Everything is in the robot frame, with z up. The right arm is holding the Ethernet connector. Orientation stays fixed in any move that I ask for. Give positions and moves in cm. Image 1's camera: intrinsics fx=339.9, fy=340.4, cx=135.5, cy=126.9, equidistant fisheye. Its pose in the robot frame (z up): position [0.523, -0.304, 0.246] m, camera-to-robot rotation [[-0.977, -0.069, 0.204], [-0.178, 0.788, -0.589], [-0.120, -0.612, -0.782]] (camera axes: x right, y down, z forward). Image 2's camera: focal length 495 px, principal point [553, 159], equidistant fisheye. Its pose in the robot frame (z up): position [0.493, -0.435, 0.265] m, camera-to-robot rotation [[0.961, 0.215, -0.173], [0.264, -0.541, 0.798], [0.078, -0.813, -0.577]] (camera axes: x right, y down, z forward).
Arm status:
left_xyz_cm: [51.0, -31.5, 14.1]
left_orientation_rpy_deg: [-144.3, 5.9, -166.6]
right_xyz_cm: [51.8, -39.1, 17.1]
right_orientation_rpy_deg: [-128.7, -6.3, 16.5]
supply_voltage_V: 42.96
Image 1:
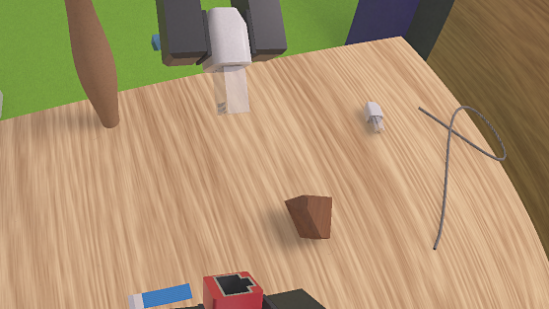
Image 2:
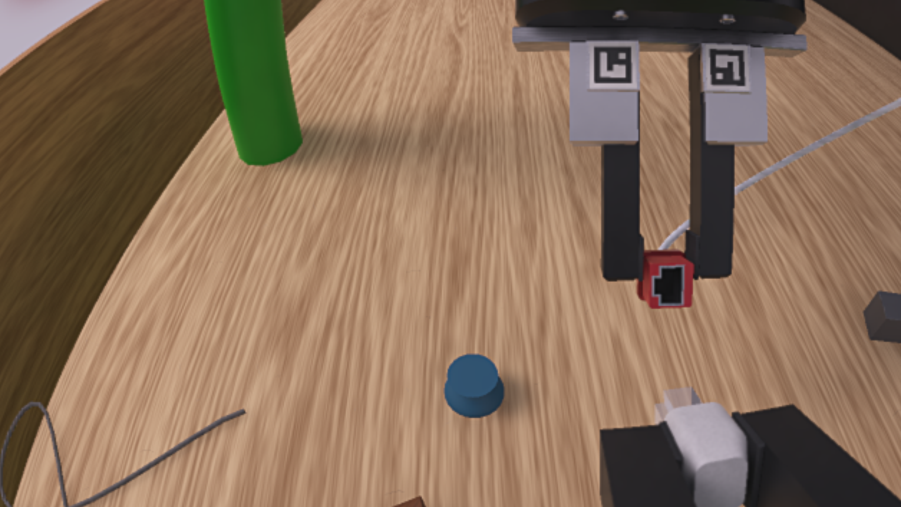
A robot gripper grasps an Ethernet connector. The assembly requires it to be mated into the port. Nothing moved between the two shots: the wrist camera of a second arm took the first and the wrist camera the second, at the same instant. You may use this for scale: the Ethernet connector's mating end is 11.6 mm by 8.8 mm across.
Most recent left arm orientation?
[-144.3, 5.9, -166.6]
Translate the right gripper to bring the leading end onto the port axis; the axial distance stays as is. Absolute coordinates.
[52.0, -37.7, 18.8]
